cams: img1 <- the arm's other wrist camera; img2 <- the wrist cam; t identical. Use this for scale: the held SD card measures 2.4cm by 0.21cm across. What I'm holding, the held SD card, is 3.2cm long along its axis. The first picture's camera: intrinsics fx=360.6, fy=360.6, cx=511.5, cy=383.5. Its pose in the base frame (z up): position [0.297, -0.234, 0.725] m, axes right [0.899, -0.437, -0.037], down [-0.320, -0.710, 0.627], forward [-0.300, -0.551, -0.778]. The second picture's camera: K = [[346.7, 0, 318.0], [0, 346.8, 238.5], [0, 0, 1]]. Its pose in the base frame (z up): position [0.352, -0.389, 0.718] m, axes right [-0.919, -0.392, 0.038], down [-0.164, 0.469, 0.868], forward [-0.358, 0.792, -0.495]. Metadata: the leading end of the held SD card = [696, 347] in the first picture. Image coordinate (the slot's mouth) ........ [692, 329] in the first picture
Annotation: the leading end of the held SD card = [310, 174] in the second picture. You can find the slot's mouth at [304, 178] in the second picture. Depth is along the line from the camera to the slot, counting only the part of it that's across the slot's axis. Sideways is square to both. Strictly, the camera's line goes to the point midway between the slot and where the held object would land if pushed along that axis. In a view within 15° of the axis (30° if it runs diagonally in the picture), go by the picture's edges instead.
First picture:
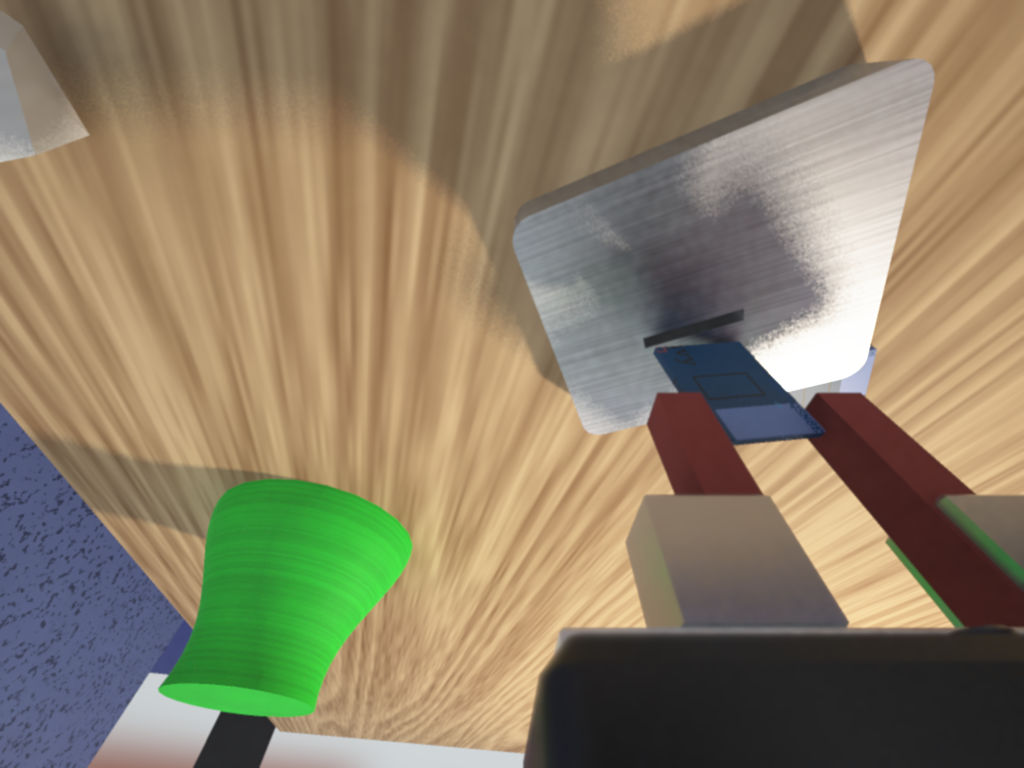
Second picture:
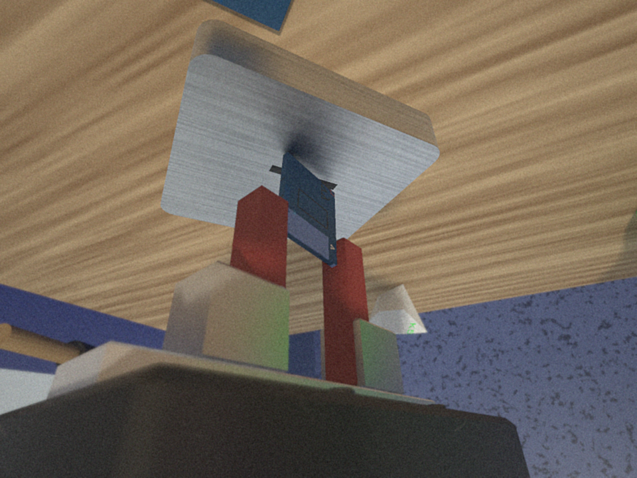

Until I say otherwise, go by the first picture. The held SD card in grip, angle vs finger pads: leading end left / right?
Left

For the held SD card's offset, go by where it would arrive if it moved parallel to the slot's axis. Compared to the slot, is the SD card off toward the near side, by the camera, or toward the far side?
Toward the far side, 4.3 mm.

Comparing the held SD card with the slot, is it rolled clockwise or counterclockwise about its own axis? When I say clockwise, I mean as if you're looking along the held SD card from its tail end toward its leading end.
Clockwise

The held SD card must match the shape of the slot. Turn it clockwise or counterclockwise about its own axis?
Counterclockwise

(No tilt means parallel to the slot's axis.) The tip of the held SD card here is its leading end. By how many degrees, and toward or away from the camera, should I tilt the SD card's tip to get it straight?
9 degrees, away from the camera.

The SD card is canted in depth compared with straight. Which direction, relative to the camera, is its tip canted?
Toward the camera

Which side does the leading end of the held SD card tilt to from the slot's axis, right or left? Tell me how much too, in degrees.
Left, 4°

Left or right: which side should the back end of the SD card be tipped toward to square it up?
Left
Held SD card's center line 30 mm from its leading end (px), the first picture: [764, 432]
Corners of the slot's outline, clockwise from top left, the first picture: [642, 338], [743, 308], [743, 320], [644, 348]
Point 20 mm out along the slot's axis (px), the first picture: [723, 374]
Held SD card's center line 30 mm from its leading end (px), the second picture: [308, 243]
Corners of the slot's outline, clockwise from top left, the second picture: [272, 164], [337, 184], [333, 189], [268, 171]
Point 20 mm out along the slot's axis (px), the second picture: [305, 225]
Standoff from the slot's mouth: 2.0 mm
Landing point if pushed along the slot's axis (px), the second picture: [310, 170]
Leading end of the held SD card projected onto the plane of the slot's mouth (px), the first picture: [693, 343]

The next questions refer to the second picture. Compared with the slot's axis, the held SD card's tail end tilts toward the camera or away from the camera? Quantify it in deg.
Toward, 9°
